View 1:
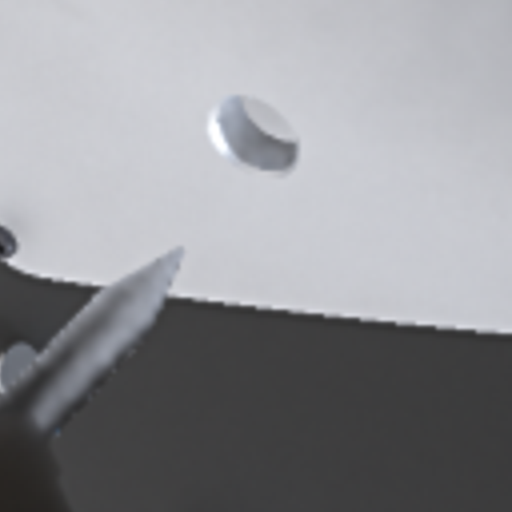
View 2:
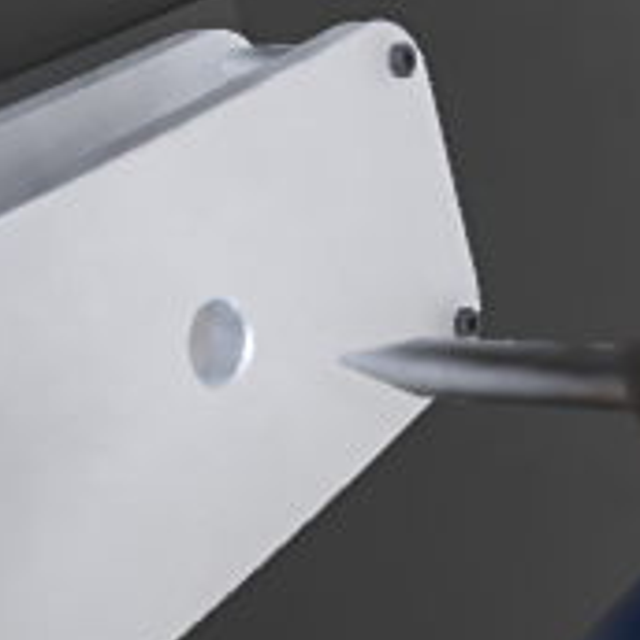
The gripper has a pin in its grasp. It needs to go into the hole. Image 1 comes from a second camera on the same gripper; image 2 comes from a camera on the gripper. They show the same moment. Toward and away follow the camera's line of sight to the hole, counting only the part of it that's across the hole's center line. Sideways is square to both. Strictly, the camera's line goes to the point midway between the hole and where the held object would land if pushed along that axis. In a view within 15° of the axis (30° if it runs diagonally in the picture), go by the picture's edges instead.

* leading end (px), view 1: [181, 250]
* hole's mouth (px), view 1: [253, 137]
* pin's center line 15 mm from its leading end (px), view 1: [70, 370]
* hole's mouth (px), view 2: [221, 342]
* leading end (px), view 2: [340, 358]
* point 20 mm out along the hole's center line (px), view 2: [403, 361]
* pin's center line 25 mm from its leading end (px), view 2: [610, 377]
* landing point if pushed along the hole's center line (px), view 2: [211, 344]
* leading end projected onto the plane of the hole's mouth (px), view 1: [267, 142]
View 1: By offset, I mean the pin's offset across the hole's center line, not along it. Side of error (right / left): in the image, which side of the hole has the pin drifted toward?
Right
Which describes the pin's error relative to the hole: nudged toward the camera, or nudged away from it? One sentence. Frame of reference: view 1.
It's nudged toward the camera.
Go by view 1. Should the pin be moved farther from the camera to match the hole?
Yes
